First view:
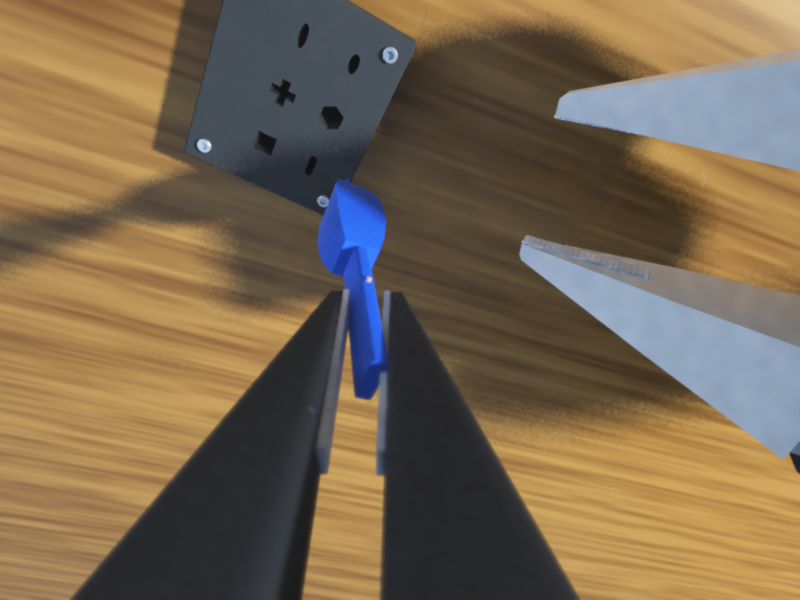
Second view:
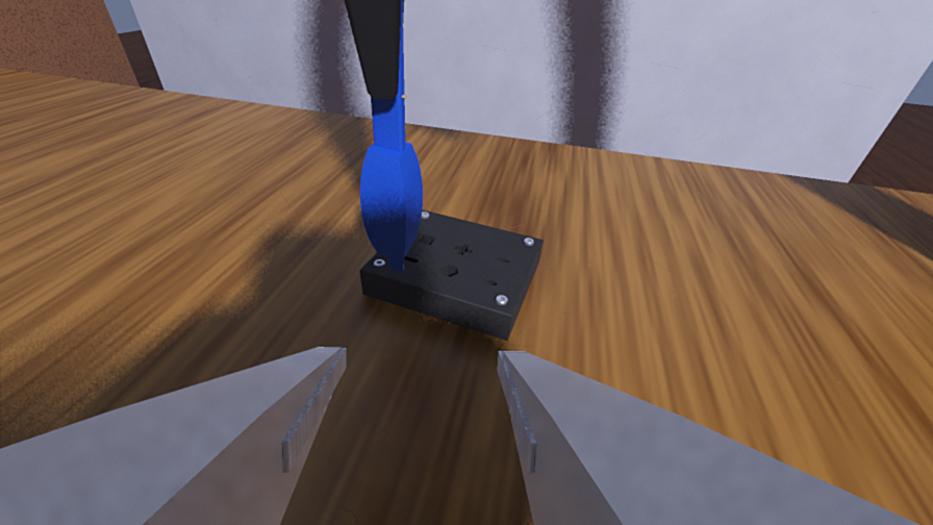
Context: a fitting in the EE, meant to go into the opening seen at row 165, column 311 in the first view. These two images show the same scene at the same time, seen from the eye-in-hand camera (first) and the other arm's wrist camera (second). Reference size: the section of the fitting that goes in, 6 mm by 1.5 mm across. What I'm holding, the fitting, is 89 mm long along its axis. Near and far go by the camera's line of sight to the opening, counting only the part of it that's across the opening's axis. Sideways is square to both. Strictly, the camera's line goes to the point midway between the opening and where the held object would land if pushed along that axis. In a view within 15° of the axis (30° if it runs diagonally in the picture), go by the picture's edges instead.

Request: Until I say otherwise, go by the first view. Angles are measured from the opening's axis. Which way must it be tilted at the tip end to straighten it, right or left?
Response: right

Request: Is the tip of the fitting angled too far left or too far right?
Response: Too far left

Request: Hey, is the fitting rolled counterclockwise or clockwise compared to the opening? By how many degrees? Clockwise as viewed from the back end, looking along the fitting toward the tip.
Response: 3.2° counterclockwise

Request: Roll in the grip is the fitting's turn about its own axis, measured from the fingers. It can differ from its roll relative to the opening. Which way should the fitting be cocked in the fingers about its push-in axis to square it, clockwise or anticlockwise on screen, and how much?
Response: anticlockwise, 22.5°

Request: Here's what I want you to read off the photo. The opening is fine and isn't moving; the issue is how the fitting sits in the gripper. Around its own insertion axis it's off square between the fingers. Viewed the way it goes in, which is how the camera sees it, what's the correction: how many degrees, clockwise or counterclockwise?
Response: 22.5 degrees counterclockwise

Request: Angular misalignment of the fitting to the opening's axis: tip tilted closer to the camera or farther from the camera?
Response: farther

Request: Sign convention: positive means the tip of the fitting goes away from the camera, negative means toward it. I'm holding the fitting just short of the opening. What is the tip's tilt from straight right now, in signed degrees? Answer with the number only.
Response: 4.0
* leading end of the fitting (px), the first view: (345, 186)
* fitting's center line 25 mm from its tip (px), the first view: (349, 218)
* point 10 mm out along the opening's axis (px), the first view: (306, 177)
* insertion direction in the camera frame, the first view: [-0.01, -0.58, 0.82]
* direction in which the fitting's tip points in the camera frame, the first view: [-0.14, -0.56, 0.82]
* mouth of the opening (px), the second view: (410, 259)
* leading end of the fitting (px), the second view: (396, 268)
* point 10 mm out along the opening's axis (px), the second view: (409, 238)
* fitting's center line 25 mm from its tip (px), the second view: (393, 214)
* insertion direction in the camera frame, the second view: [-0.05, 0.79, 0.61]
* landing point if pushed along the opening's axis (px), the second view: (396, 277)
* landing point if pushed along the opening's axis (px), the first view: (346, 181)
